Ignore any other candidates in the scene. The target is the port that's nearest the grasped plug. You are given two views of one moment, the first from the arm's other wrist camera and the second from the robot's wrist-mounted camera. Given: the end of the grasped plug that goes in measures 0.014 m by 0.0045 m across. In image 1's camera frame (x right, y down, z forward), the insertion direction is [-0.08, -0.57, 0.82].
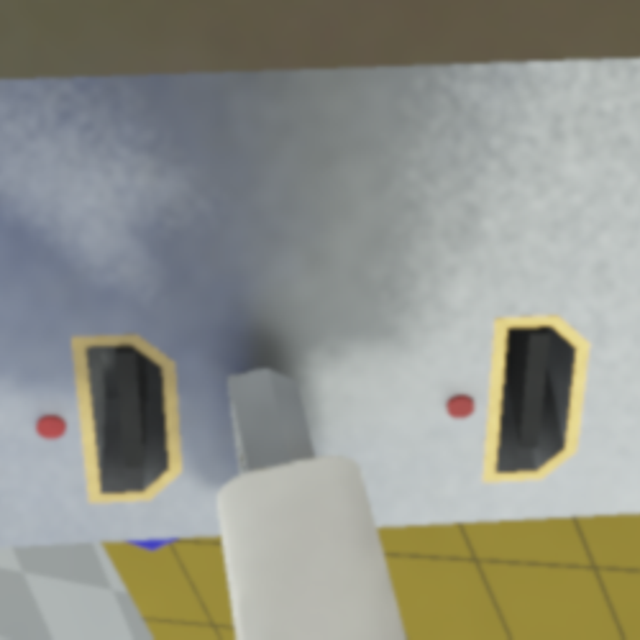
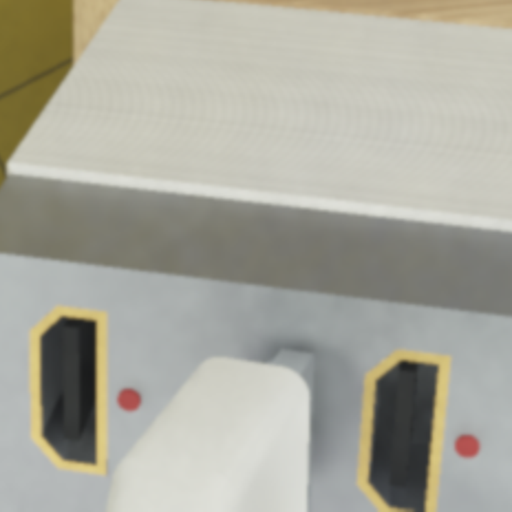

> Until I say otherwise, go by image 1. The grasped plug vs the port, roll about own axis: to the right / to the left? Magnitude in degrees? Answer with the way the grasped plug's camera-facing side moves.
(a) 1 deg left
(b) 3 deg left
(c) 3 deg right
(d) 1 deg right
b
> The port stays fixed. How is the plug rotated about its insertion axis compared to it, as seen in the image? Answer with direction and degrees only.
counterclockwise 3 degrees
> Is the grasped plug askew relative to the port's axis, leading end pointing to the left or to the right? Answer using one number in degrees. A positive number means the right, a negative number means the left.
-9
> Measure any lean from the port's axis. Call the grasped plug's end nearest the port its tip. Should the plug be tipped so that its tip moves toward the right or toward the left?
Its tip should move toward the right.
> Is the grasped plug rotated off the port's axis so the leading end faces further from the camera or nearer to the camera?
nearer
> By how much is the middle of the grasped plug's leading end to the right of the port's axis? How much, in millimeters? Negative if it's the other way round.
9
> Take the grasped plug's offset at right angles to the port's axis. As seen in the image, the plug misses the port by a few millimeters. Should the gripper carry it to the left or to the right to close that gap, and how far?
To the left, 9 mm
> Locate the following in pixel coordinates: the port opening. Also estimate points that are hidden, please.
(129, 420)
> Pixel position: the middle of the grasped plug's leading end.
(267, 428)
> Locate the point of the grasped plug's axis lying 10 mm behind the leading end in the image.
(296, 557)
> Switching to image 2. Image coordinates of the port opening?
(401, 435)
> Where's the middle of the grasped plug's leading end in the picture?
(286, 428)
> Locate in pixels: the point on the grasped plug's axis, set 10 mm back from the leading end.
(248, 488)
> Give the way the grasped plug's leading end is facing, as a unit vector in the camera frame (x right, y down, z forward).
[0.32, -0.18, 0.93]
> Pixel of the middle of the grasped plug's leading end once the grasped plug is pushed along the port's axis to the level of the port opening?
(288, 419)
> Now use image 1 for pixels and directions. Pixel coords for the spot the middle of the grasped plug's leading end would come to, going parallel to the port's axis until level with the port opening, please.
(266, 414)
